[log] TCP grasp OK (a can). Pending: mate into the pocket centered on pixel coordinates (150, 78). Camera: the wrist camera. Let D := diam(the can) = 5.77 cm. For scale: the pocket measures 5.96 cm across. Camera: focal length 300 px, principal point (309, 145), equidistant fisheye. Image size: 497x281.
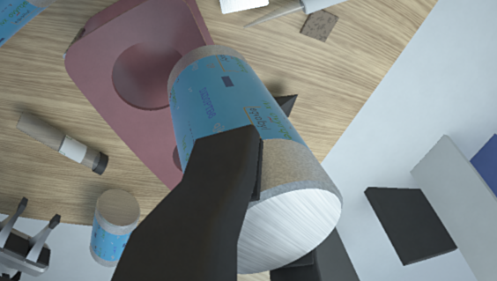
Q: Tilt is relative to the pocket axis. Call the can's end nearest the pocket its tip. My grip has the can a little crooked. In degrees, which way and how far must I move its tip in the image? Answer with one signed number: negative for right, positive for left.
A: -6°
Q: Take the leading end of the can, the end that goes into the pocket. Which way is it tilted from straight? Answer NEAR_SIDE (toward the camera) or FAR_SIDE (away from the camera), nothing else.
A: FAR_SIDE
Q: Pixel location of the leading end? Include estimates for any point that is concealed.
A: (209, 84)
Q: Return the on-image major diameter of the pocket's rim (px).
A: 78 px
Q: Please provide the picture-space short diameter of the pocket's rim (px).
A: 69 px
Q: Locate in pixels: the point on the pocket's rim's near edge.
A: (149, 41)
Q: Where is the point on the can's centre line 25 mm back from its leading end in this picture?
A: (218, 103)
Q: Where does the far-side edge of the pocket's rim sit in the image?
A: (152, 110)
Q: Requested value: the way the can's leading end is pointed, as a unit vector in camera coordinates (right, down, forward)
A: [-0.45, -0.62, 0.64]
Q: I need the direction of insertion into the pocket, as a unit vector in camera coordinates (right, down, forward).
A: [-0.33, -0.70, 0.63]
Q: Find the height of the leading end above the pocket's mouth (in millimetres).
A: 24.3 mm
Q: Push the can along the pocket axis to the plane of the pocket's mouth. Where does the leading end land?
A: (207, 66)
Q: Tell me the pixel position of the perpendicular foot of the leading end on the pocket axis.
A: (147, 97)
